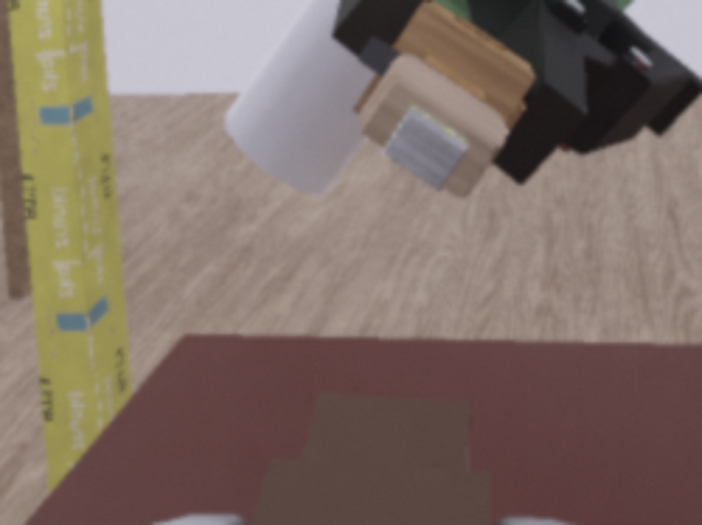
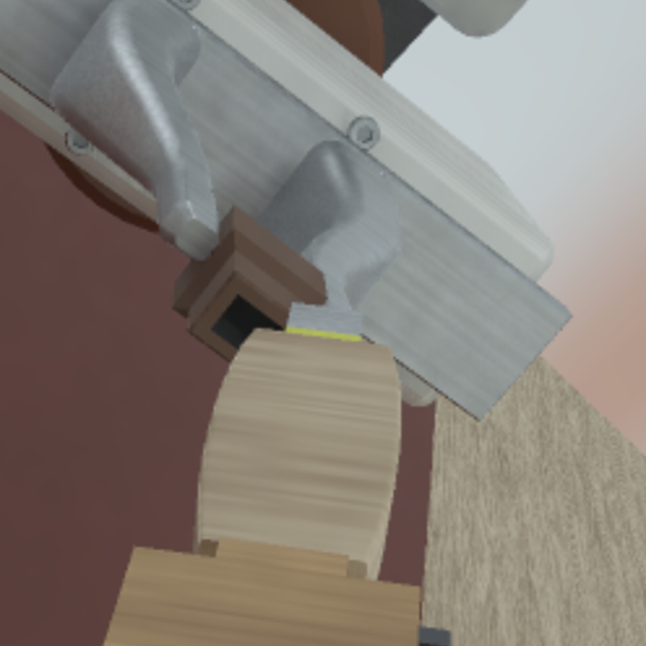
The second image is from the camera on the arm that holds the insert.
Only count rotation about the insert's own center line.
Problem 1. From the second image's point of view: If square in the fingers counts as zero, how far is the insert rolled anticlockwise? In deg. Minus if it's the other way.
-5.5
